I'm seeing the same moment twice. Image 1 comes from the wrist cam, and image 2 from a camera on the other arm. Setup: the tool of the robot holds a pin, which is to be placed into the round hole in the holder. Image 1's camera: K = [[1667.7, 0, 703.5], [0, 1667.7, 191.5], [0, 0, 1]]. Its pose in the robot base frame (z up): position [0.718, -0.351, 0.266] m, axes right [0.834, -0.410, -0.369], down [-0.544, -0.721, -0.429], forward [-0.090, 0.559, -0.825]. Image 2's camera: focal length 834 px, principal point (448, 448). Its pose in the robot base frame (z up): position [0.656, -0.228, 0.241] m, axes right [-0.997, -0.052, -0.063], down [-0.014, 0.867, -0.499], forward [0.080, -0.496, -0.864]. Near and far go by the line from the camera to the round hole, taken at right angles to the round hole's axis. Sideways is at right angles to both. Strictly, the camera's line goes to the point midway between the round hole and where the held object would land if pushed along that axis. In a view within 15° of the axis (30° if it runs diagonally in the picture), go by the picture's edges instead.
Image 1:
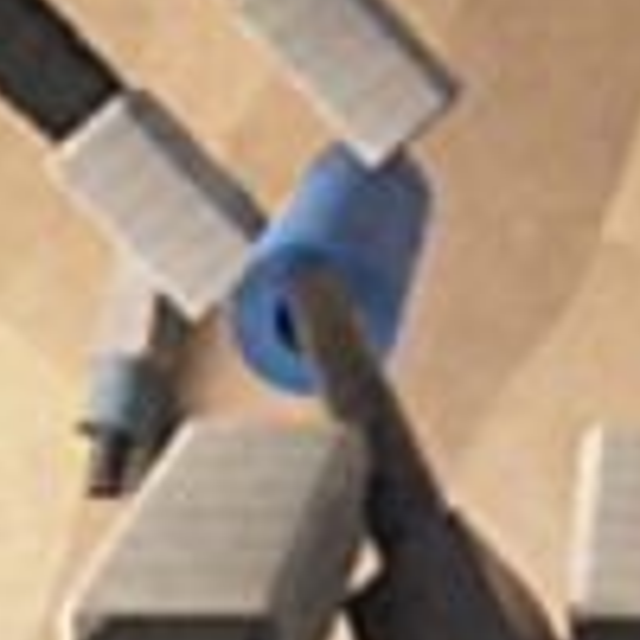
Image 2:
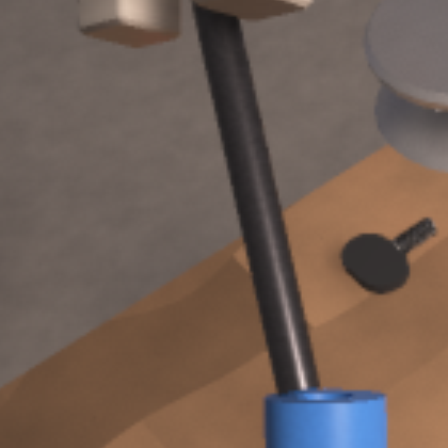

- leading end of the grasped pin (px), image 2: (299, 392)
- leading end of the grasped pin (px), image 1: (309, 279)
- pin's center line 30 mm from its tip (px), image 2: (235, 102)
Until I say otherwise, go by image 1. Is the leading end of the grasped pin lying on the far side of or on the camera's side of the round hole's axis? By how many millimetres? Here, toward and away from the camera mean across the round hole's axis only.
camera's side, 3.2 mm
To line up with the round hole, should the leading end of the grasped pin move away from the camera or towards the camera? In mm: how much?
away, 3.2 mm
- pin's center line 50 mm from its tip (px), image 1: (439, 594)
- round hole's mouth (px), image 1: (313, 320)
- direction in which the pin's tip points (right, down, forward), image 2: [0.21, 0.98, 0.01]
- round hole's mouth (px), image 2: (325, 396)
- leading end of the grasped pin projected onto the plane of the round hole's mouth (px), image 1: (311, 275)
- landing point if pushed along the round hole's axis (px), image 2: (299, 399)
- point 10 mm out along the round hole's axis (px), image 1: (292, 369)
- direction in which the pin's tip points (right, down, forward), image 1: [-0.34, -0.25, 0.91]
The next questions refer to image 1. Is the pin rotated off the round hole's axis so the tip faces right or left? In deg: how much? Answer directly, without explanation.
left, 14 degrees
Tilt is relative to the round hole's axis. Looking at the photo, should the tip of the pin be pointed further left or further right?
It should be pointed further right.
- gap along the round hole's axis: 0.7 mm
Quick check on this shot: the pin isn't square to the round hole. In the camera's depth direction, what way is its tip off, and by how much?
Away from the camera, 7°
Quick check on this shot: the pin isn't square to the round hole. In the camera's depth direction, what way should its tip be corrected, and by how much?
Toward the camera, 7°
